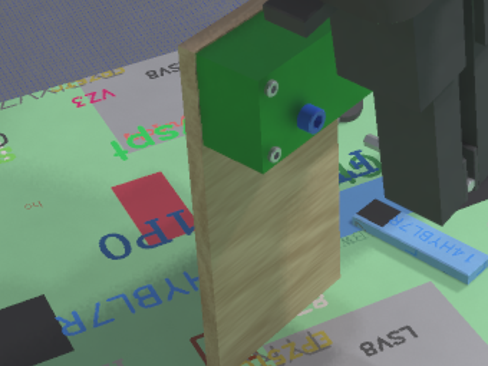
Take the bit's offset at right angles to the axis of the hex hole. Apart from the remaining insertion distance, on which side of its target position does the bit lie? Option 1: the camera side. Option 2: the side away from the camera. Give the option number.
2

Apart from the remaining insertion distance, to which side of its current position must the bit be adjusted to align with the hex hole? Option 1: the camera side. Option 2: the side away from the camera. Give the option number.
1

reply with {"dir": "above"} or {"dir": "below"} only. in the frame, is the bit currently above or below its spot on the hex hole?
{"dir": "above"}

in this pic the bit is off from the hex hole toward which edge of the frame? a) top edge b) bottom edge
a

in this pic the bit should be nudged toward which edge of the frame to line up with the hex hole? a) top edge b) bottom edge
b
